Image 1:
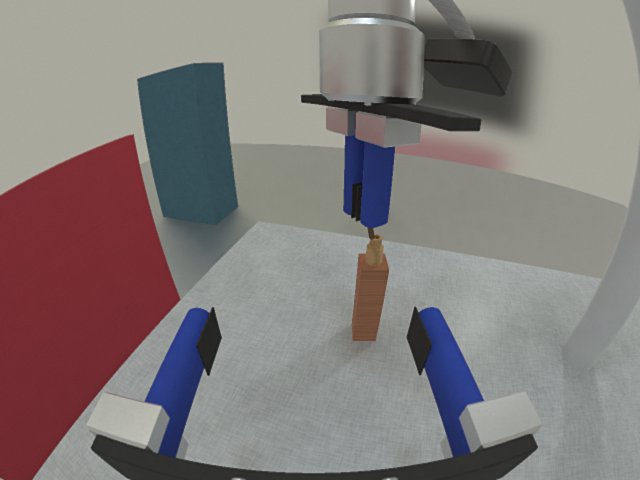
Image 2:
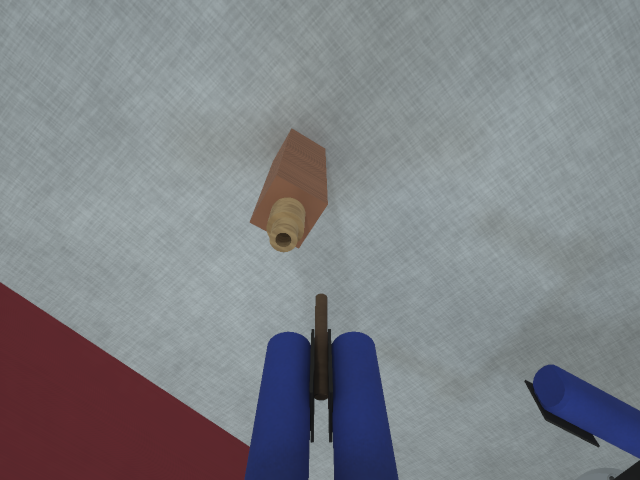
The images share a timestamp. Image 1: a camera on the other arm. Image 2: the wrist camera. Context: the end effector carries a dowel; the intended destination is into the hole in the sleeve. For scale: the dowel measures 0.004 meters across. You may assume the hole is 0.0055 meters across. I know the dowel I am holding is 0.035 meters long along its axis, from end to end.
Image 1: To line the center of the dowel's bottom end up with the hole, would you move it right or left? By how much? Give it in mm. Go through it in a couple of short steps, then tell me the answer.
Tip at (372, 237), hole at (376, 236)
Gap along the axis ≈ 10.9 mm
Pushed straight in, it lands at (370, 250)
Its miss has a component of 4.1 px left
Scale that way ≈ 1.33 px/mm
Offset = 4.1 / 1.33 = 3.1 mm
Final answer: right, 3.1 mm

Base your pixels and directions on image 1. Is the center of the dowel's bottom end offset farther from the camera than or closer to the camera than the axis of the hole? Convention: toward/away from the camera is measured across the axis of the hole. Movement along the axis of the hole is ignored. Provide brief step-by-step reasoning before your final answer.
Image 1: tip at (372, 237), hole at (376, 236)
Image 2: tip at (321, 296), hole at (283, 239)
Let g be the gap along the axis, d the offset away from image 1's camera, and s the offset to the right in image 1
s ≈ -3.1 mm
In image 1 it looks -0.8 mm out along the axis: 0.86 g + 0.5 d = -0.8
In image 2 it looks 16.0 mm across the axis (right is positive): -0.86 d + 0.51 s = 16.0
Solving: g = 11.0 mm, d = -20.4 mm
Final answer: closer

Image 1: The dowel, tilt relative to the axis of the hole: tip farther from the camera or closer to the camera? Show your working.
Tip at (372, 237)
10 mm back along its center line: (370, 226)
If it were straight, that would be at (373, 225)
The difference has a component of 1.3 px closer to the camera
At about 0.7 px/mm, that's 1.3 / 0.7 = 1.9 mm
Its rear end leans asin(1.9 / 10) = 11° that way, so its tip points farther from the camera
Final answer: farther

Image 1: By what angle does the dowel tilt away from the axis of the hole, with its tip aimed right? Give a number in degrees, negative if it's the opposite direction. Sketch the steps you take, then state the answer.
Tip at (372, 237)
10 mm back along its center line: (370, 226)
If it were straight, that would be at (373, 225)
The difference has a component of 3.0 px left
At about 1.47 px/mm, that's 3.0 / 1.47 = 2.0 mm
Its rear end leans asin(2.0 / 10) = 12° that way, so its tip points right
Final answer: 12

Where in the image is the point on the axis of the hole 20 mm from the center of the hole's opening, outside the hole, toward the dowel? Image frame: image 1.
(378, 213)

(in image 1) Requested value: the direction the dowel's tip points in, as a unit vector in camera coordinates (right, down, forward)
[0.26, 0.74, 0.62]

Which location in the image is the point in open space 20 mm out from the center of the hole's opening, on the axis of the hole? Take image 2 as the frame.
(277, 270)

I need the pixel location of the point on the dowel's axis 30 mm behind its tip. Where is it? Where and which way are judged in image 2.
(321, 380)

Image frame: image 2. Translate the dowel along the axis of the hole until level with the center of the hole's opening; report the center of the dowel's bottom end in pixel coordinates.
(321, 279)
